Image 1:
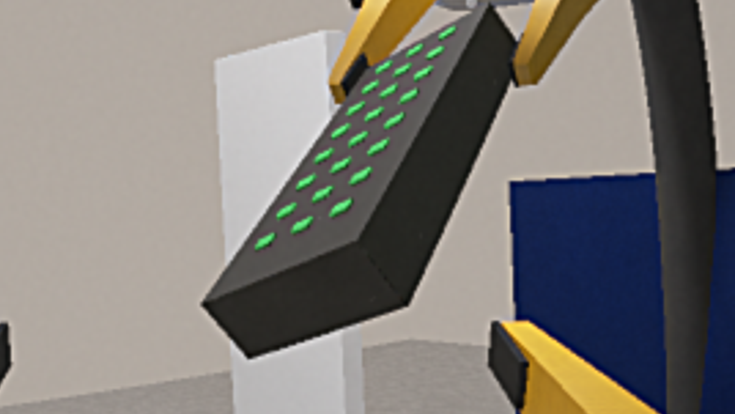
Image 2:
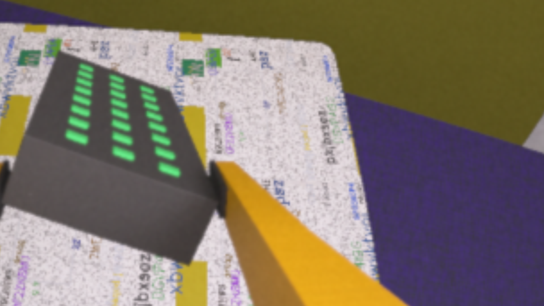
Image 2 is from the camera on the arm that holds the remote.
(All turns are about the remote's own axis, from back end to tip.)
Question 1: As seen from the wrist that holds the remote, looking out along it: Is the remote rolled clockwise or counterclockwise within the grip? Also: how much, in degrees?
clockwise, 20.4°
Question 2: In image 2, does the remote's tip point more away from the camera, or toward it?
away
